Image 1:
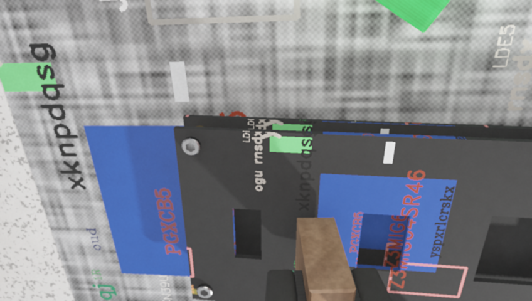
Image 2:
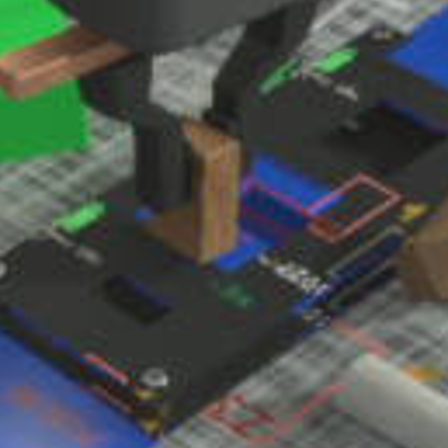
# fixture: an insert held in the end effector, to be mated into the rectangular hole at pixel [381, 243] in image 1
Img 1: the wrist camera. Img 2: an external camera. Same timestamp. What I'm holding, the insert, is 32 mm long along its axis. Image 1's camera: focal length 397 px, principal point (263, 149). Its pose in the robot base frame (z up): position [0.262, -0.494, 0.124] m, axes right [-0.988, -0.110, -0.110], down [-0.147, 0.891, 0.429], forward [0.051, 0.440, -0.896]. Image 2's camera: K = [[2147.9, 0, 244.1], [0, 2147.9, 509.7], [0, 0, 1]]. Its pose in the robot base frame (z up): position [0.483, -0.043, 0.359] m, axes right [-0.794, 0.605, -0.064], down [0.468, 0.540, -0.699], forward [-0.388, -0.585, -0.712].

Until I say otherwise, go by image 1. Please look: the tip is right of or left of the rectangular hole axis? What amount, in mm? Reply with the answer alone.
left, 22.2 mm
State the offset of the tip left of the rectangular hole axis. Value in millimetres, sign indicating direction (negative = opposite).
22.2
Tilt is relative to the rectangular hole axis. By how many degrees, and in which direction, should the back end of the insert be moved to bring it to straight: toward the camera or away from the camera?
2°, toward the camera
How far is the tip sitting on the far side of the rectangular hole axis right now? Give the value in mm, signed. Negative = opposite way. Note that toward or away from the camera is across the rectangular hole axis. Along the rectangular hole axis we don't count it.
-6.3
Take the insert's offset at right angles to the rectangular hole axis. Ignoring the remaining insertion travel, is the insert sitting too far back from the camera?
No.
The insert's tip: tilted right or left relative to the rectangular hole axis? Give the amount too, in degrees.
left, 7°
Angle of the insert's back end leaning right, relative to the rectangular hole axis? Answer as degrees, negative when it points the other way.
7
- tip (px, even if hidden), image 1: (313, 241)
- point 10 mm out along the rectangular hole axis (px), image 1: (386, 263)
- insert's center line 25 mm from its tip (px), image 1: (326, 299)
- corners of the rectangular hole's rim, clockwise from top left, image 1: (363, 214), (409, 216), (399, 271), (356, 268)
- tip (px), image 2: (191, 241)
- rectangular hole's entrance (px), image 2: (262, 215)
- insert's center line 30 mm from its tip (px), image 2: (194, 139)
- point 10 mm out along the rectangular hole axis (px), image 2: (260, 184)
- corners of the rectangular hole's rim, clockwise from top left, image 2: (211, 210), (252, 184), (313, 220), (273, 246)
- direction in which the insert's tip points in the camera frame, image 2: [-0.04, 0.76, 0.65]
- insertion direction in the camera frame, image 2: [0.06, 0.70, 0.71]
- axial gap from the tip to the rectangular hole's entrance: 3.9 mm
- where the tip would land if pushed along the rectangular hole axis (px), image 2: (192, 253)
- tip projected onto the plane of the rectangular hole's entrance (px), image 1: (313, 234)
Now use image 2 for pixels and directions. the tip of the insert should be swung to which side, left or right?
right
